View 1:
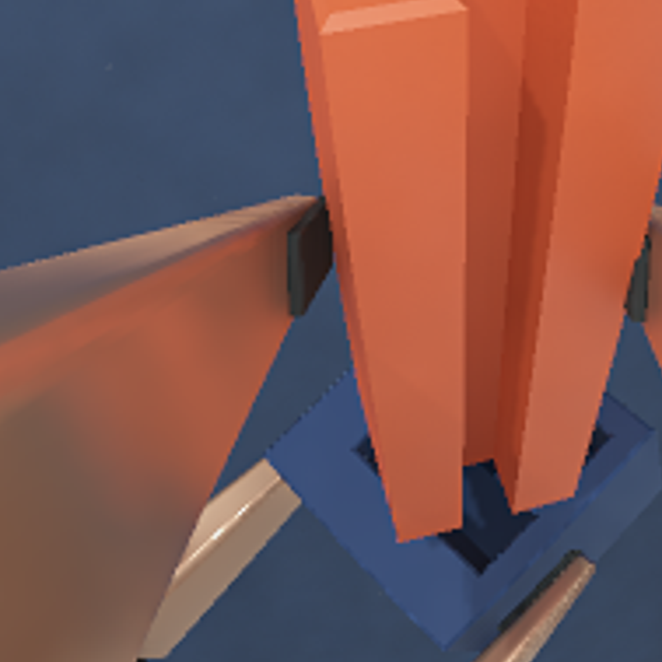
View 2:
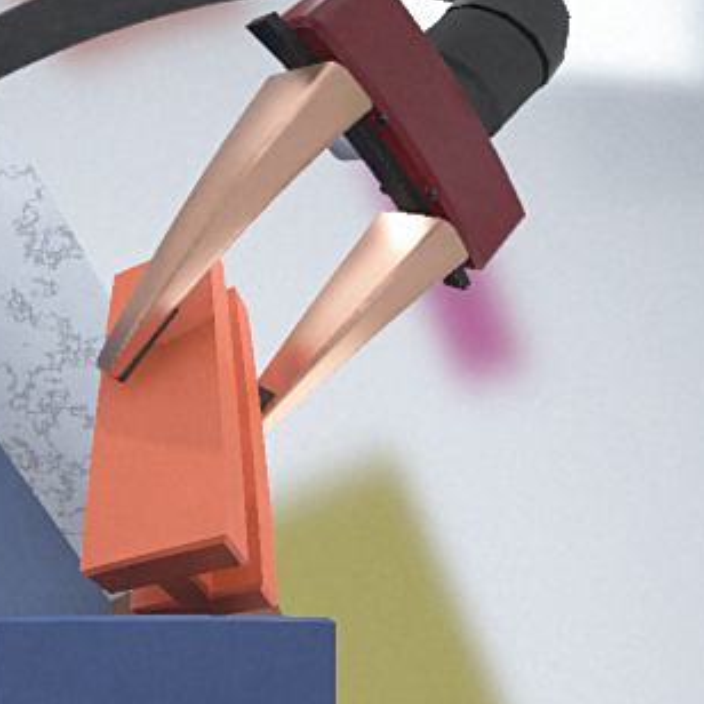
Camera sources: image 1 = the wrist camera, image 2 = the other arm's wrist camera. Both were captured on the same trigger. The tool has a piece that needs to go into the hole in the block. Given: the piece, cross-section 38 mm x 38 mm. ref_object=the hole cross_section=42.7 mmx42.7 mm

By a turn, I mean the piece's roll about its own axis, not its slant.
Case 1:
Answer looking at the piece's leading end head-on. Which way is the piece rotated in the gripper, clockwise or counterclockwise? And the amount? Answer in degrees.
17° clockwise
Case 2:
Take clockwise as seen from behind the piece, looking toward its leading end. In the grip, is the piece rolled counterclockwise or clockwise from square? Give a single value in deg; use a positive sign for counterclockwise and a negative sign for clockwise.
17
